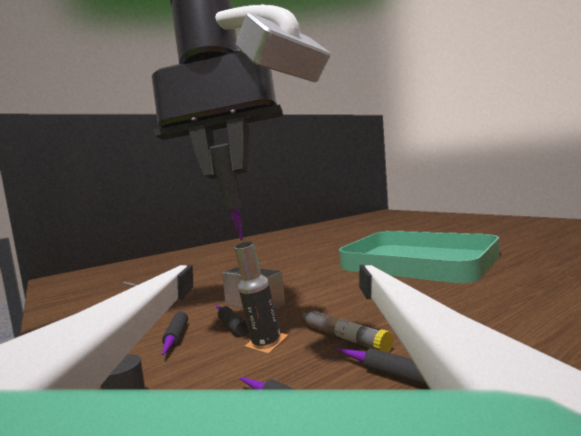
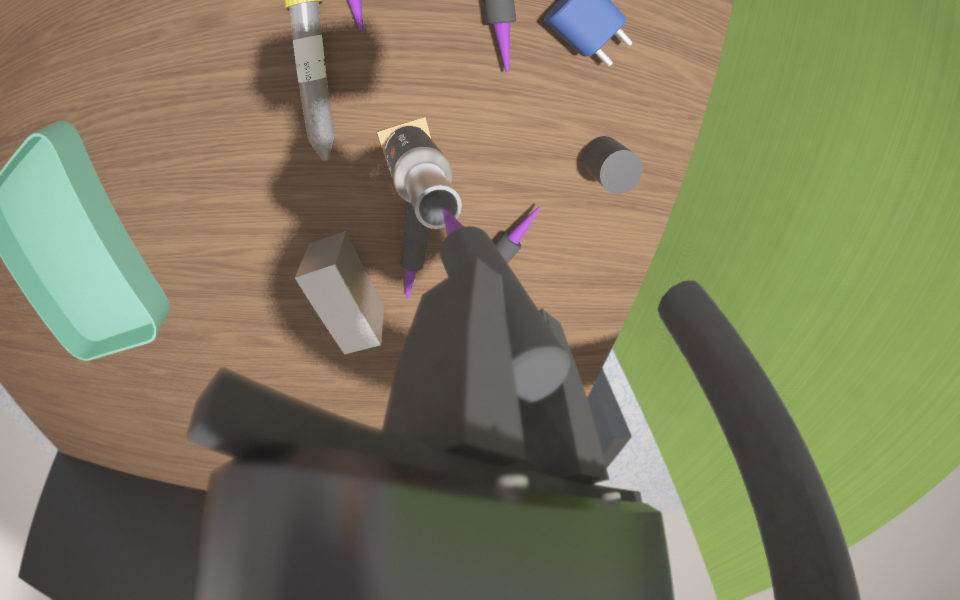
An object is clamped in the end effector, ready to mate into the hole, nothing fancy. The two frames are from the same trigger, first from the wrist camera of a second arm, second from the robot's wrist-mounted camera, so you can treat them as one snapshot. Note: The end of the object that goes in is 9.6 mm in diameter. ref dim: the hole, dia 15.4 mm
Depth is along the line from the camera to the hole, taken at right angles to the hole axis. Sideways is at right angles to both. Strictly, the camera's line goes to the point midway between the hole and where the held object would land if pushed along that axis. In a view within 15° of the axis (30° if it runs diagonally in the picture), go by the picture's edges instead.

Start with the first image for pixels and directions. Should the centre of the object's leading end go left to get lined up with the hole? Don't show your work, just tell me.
No
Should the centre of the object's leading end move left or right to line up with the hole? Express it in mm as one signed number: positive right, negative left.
1.0
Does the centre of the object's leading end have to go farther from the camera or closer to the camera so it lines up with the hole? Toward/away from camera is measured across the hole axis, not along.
Farther
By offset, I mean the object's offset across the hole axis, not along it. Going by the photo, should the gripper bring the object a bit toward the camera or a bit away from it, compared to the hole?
A bit away from the camera, 1.1 mm.
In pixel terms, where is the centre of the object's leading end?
(241, 240)
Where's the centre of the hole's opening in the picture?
(244, 245)
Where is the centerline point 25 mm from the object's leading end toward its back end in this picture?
(235, 213)
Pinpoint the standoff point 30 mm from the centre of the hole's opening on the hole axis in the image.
(236, 213)
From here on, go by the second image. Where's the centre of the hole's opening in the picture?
(438, 207)
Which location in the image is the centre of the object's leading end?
(444, 211)
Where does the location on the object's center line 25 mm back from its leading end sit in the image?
(461, 241)
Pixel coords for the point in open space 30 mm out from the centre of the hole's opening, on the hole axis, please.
(456, 243)
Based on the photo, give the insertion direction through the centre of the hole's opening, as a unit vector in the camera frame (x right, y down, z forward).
[-0.28, -0.58, 0.76]
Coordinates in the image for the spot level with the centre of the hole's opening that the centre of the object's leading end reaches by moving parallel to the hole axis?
(442, 206)
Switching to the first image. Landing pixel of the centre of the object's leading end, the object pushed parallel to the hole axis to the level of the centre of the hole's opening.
(243, 245)
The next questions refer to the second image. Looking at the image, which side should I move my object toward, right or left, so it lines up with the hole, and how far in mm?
Left, 1.5 mm
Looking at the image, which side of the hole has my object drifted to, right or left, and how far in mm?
Right, 1.5 mm
